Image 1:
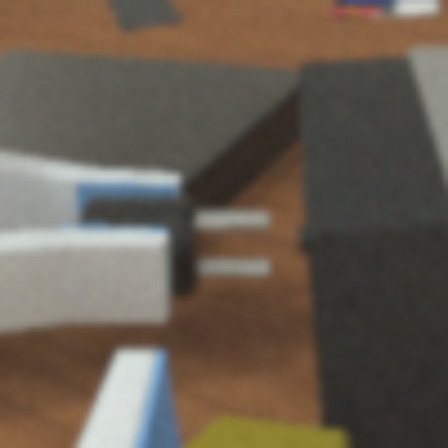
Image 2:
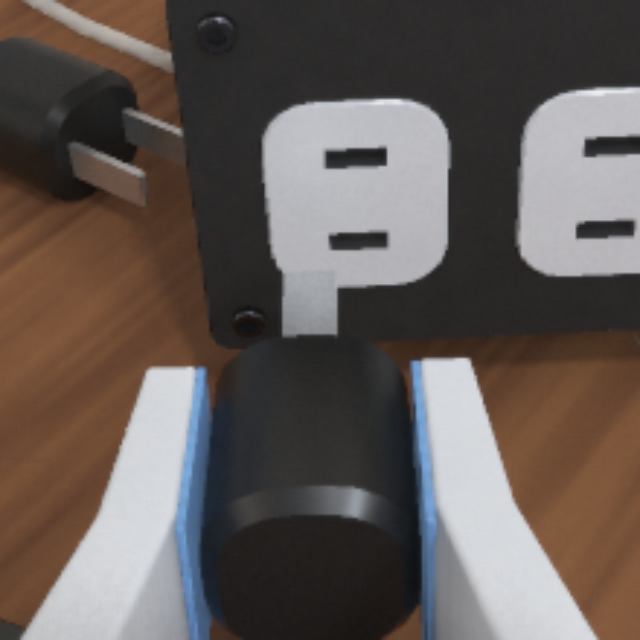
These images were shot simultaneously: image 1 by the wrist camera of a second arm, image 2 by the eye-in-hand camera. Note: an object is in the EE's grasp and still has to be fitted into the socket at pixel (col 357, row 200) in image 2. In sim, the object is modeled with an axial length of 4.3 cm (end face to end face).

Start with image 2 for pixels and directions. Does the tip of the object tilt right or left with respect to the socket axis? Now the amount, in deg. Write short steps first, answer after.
Tip at [312, 316]
30 mm back along its center line: [312, 489]
If it were straight, that would be at [315, 502]
The difference has a component of 2.2 px left
At about 9.52 px/mm, that's 2.2 / 9.52 = 0.2 mm
Its rear end leans asin(0.2 / 30) = 0° that way
Answer: 0°
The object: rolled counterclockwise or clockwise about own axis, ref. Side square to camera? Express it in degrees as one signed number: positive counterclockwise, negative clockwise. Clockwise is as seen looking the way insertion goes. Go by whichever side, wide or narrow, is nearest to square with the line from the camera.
3
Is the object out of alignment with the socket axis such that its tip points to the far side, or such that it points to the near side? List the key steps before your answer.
If it were straight, the object would be seen about 41° from end-on
It's seen about 37° from end-on
Its rear end leans 41 - 37 = 4° to the near side, so its tip points to the far side
Answer: Far side
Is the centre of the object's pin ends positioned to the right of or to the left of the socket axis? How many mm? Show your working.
Tip at [312, 316], socket at [357, 200]
Gap along the axis ≈ 10.0 mm
Pushed straight in, it lands at [312, 265]
Its miss has a component of 47.5 px left
Scale that way ≈ 7.89 px/mm
Offset = 47.5 / 7.89 = 6.0 mm
Answer: Left, 6.0 mm
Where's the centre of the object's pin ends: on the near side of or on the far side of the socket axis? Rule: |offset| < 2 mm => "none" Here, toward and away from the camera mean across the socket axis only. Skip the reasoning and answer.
Far side
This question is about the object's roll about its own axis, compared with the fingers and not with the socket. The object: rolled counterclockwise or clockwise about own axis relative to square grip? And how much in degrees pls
0°
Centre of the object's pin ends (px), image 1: [269, 245]
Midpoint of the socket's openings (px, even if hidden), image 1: [309, 216]
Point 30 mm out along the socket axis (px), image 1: [176, 226]
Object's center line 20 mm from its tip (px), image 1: [183, 245]
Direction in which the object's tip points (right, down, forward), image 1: [1.00, -0.01, 0.07]
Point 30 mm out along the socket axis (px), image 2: [367, 366]
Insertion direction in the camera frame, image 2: [-0.03, -0.64, 0.77]
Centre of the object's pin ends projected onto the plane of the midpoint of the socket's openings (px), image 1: [311, 242]
